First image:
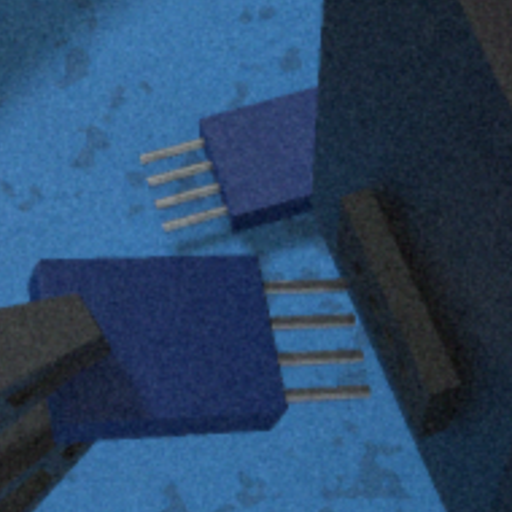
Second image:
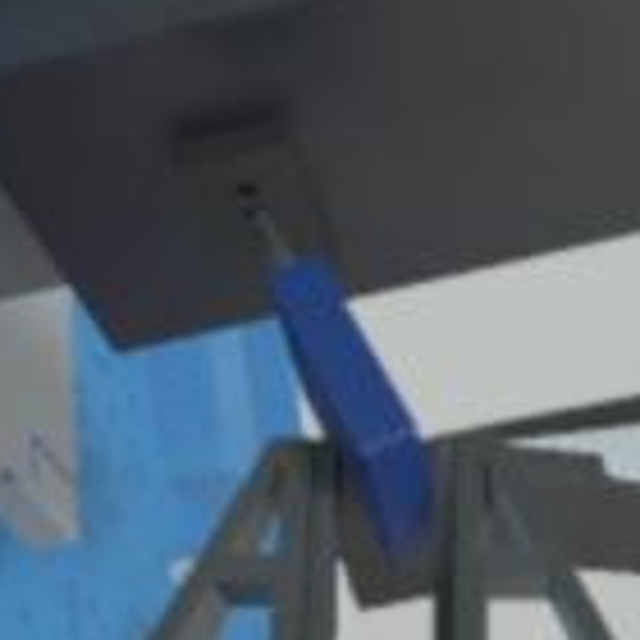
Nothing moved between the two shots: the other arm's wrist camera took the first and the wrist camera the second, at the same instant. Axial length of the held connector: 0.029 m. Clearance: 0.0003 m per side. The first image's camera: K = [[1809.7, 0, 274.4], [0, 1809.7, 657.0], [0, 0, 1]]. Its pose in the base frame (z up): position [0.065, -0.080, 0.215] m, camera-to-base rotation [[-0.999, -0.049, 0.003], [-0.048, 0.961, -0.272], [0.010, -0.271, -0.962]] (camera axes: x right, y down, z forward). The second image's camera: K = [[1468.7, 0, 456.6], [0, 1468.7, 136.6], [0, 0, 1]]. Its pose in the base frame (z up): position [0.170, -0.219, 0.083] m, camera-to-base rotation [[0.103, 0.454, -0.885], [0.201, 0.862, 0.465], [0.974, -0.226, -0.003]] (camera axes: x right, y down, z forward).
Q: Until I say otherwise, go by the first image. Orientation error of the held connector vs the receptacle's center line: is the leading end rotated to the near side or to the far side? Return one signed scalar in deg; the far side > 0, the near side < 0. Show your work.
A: If it were straight, the held connector would be seen about 78° from end-on
It's seen about 67° from end-on
Its back end leans 78 - 67 = 11° to the near side, so its leading end points to the far side
Answer: 11

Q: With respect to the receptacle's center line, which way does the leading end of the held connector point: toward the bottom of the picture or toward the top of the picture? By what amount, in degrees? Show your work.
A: Leading end at [356, 338]
20 mm back along its center line: [145, 347]
If it were straight, that would be at [150, 413]
The difference has a component of 62.6 px toward the top of the picture
At about 11.5 px/mm, that's 62.6 / 11.5 = 5.4 mm
Its back end leans asin(5.4 / 20) = 16° that way, so its leading end points toward the bottom of the picture
Answer: 16° down

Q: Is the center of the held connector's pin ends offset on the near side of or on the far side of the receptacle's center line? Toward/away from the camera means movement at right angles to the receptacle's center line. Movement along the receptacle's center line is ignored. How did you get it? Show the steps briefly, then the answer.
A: The first image: leading end at [356, 338], receptacle at [380, 320]
The second image: leading end at [272, 258], receptacle at [261, 226]
Let g be the gap along the axis, d the offset away from the first image's camera, and s the offset downward in the first image
s ≈ 0.8 mm
In the first image it looks 2.6 mm out along the axis: 0.97 g + 0.23 d = 2.6
In the second image it looks 0.6 mm across the axis (right is positive): -0.97 d - 0.22 s = 0.6
Solving: g = 2.9 mm, d = -0.8 mm
Answer: Near side

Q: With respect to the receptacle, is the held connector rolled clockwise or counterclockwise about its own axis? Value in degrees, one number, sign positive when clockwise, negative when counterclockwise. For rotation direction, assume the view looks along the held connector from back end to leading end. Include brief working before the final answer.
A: Across its leading end, its midline runs from [344, 279] to [369, 398]
Matched to the receptacle, that would run from [342, 282] to [370, 396]
So it's rolled about 4° clockwise
Answer: 4
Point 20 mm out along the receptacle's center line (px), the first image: [175, 394]
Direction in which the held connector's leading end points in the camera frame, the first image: [0.93, -0.10, 0.34]
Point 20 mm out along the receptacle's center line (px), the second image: [284, 430]
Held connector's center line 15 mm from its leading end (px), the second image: [335, 374]
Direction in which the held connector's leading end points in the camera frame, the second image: [-0.43, -0.56, 0.71]
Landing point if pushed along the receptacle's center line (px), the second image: [268, 232]
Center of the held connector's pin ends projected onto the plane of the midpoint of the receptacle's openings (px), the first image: [385, 328]
